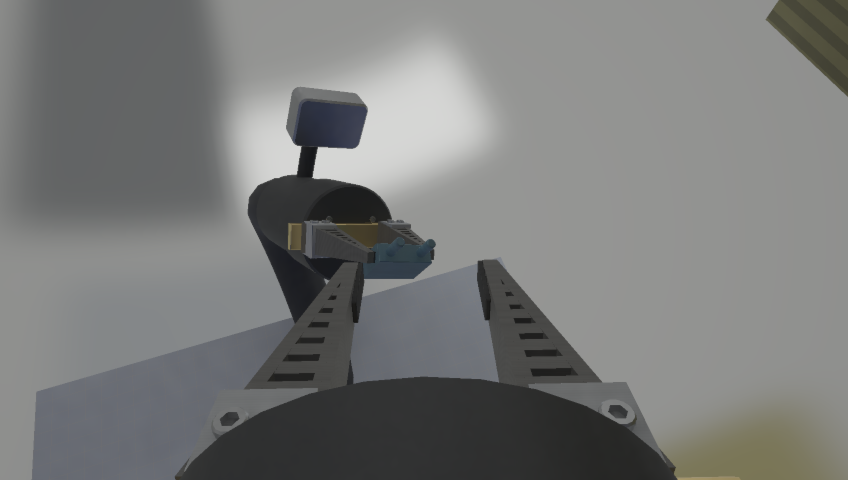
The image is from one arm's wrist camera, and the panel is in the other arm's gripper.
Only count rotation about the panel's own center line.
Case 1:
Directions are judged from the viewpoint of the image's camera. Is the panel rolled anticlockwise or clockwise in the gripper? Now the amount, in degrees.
5° clockwise
